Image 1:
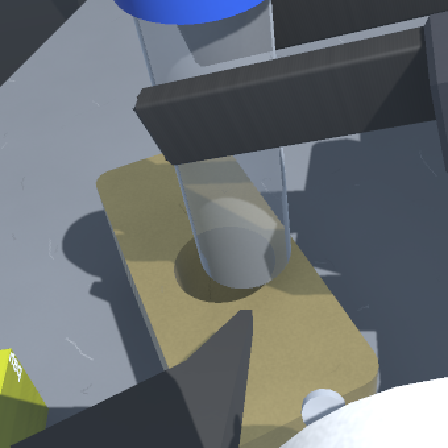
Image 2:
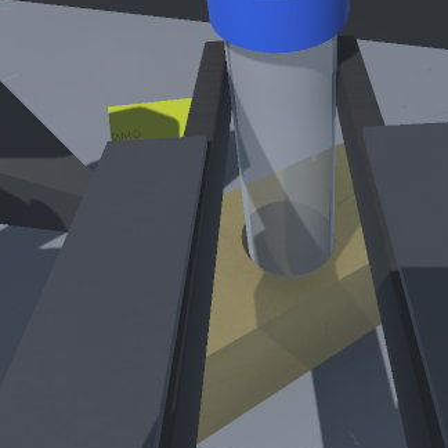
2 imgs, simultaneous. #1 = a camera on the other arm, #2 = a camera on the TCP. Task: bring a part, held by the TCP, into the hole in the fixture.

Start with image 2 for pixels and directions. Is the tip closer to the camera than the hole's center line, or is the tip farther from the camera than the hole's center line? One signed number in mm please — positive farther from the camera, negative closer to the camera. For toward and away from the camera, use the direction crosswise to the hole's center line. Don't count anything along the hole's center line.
-6
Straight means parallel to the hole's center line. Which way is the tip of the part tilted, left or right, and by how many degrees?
Right, 7 degrees
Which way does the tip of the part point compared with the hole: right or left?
Right
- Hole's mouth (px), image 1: [224, 262]
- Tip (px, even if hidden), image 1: [245, 252]
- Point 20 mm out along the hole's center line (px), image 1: [214, 207]
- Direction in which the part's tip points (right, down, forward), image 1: [0.07, 0.65, 0.75]
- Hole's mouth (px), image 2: [288, 236]
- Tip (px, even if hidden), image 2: [291, 244]
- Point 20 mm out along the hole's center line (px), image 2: [295, 189]
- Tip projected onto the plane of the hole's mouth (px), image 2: [290, 253]
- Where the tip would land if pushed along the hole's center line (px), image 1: [247, 262]
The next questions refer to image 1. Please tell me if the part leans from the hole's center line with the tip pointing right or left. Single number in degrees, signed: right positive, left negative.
1
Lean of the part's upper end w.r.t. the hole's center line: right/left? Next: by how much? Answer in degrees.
Left, 1 degree
